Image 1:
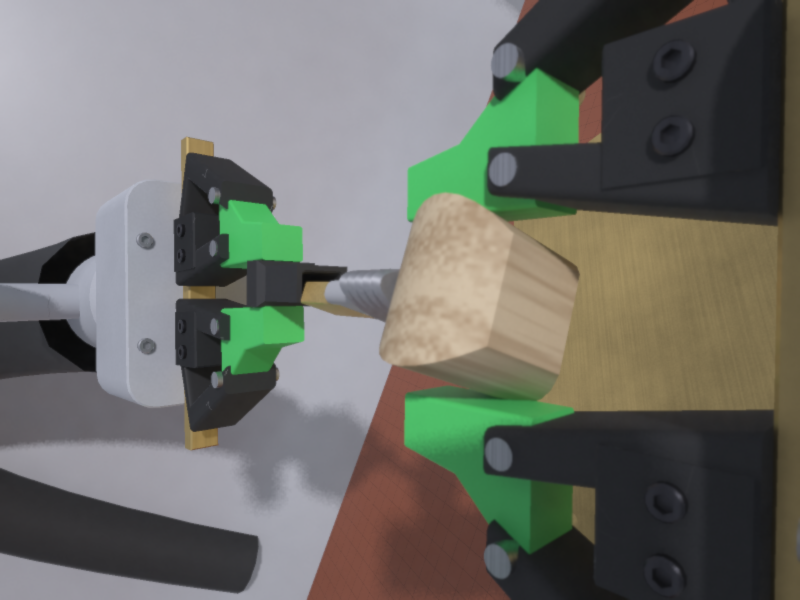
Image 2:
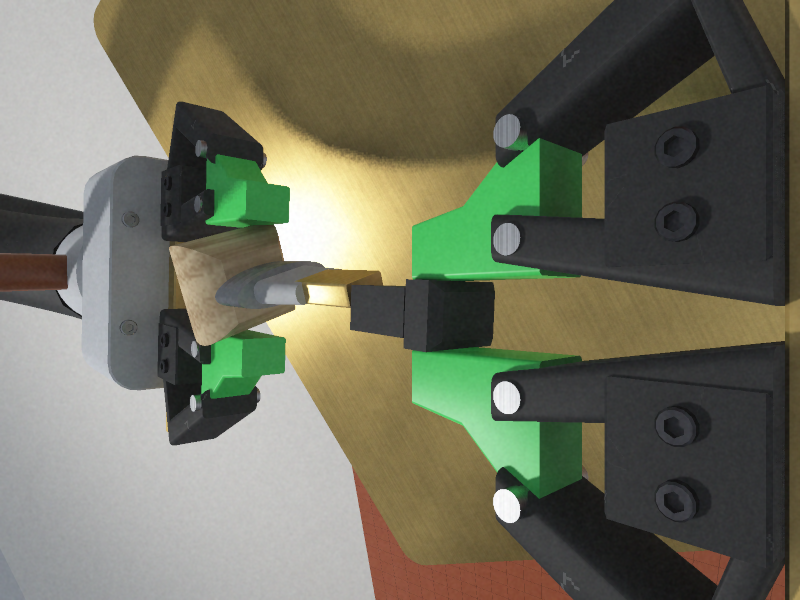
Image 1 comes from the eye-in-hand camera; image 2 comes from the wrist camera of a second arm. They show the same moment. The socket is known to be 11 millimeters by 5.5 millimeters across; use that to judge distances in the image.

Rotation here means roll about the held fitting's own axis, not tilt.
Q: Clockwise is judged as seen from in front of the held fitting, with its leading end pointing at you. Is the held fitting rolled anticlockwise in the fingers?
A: Yes
